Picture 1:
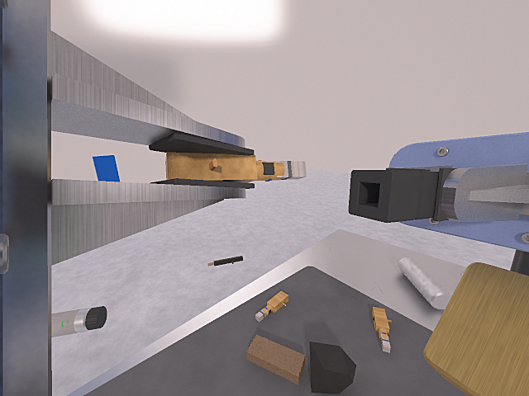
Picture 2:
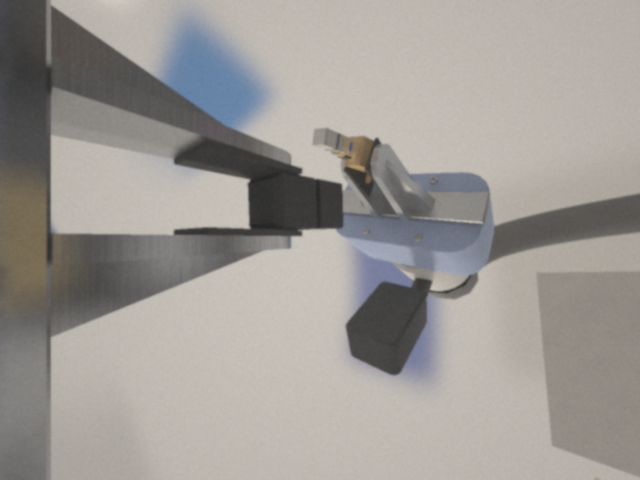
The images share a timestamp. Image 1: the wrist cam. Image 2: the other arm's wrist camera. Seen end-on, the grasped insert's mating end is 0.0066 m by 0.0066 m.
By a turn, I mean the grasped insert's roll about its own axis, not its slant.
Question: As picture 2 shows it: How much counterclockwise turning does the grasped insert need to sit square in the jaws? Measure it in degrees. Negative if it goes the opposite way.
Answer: 4.1
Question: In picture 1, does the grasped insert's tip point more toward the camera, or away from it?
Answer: away
